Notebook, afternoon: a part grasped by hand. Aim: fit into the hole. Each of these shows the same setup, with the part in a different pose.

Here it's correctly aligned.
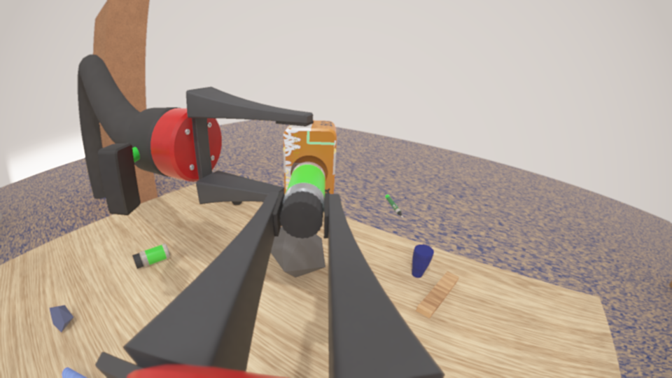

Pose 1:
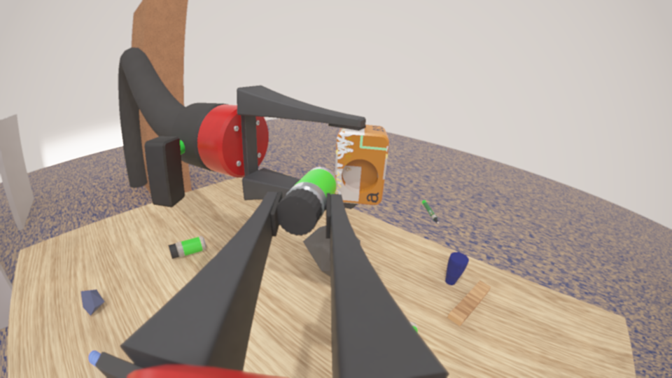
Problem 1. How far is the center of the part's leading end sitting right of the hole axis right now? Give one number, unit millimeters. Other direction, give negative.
-25.2
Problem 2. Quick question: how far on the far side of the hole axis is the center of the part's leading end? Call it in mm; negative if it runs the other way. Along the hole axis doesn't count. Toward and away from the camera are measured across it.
+5.3
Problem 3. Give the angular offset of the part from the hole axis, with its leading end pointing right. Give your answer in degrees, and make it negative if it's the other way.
+5

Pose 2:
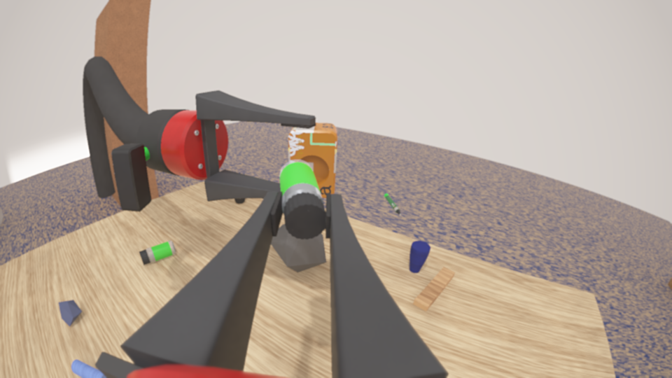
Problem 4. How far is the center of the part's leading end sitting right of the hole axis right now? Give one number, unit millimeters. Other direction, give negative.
-10.8
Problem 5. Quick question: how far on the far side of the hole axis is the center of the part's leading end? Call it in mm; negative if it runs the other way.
-5.1
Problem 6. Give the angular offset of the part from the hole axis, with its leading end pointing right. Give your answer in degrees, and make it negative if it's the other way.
-11

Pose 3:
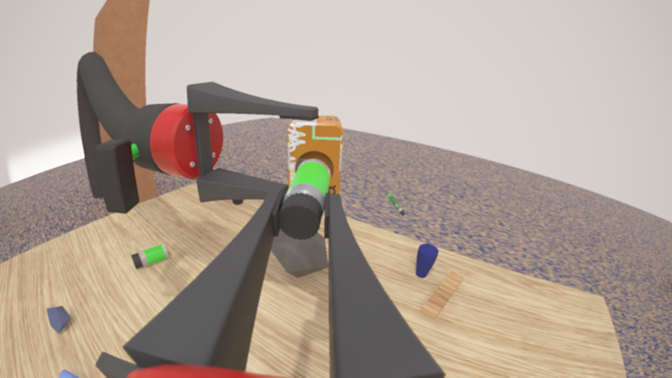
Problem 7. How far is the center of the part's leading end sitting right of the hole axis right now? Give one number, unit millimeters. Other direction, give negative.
+0.3
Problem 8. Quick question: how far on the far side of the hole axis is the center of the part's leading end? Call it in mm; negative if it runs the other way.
+2.1
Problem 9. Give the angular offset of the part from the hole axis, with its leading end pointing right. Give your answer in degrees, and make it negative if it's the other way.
+5

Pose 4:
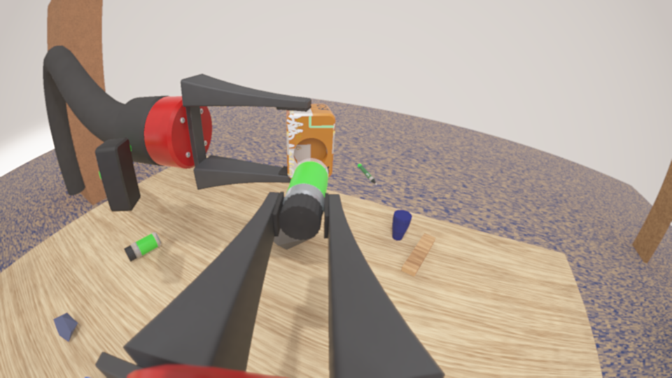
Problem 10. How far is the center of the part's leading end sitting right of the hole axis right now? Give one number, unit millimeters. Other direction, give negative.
-2.2
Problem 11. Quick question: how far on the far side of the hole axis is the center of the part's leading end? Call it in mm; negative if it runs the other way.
+0.1
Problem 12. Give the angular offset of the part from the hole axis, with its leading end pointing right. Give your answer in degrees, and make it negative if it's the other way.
+12

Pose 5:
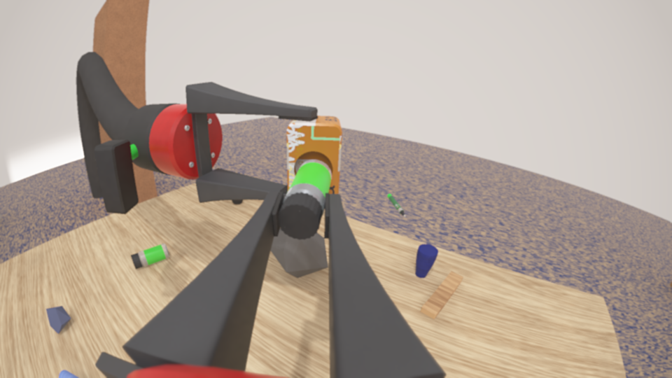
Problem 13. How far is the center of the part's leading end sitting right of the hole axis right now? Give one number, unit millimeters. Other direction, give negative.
+1.7
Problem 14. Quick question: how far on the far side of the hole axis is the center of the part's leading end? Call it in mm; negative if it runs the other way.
+2.3
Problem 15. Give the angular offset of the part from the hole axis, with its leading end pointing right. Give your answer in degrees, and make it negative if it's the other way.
+6
